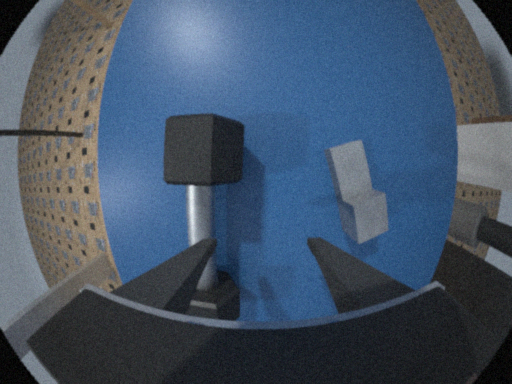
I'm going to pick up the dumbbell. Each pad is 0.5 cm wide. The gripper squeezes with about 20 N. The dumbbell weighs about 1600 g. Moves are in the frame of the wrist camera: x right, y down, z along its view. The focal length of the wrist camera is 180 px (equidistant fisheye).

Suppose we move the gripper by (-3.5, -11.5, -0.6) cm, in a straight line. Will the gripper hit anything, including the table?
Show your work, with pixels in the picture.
Path of the gripper's tip: (262, 242) to (211, 72)
Height above the table: 6.2 cm to 4.9 cm
After 3.9 cm, a finger hits the dumbbell at (197, 181).
Answer: Yes

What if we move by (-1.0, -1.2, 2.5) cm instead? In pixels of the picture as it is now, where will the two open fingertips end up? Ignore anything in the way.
(211, 218) and (286, 217)

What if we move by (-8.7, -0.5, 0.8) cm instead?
(121, 224) and (179, 229)

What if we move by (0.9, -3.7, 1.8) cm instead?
(234, 184) and (313, 183)

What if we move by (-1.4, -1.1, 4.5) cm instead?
(212, 215) and (277, 215)

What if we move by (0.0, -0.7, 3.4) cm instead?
(225, 222) and (296, 222)

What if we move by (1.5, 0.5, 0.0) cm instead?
(240, 249) and (327, 246)

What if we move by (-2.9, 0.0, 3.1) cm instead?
(191, 229) and (260, 231)

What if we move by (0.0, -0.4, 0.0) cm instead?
(216, 236) and (307, 235)
